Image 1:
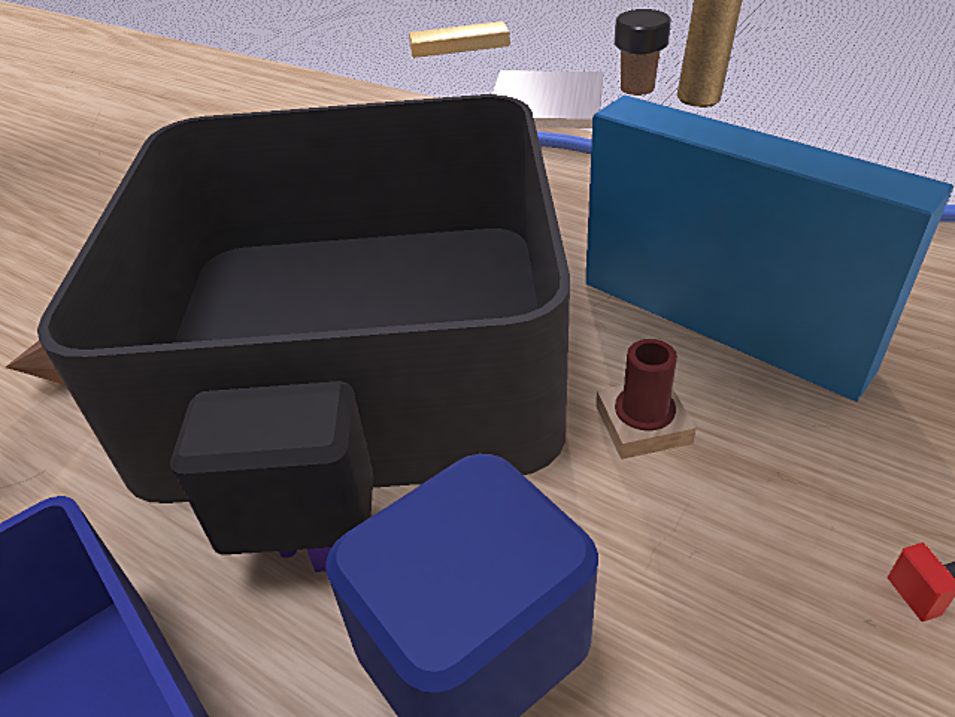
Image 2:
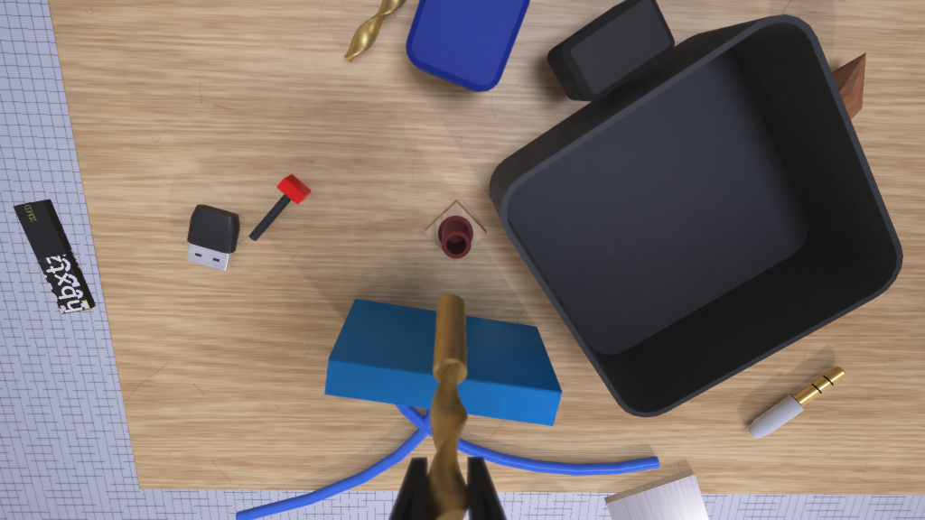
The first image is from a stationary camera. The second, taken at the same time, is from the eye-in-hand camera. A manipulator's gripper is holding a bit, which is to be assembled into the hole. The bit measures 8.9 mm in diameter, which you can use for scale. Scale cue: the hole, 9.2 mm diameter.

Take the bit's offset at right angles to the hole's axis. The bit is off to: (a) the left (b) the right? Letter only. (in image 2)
a
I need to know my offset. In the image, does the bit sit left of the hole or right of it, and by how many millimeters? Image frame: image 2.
Left of it, 3 mm
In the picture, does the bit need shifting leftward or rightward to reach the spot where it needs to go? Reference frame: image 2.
It needs shifting rightward.
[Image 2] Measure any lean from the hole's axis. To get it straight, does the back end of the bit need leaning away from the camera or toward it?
Toward the camera
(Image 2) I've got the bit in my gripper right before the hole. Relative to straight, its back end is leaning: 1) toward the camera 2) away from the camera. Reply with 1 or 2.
2
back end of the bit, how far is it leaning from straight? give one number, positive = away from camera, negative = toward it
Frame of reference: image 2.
+8°
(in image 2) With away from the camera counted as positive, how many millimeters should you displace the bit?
1 mm
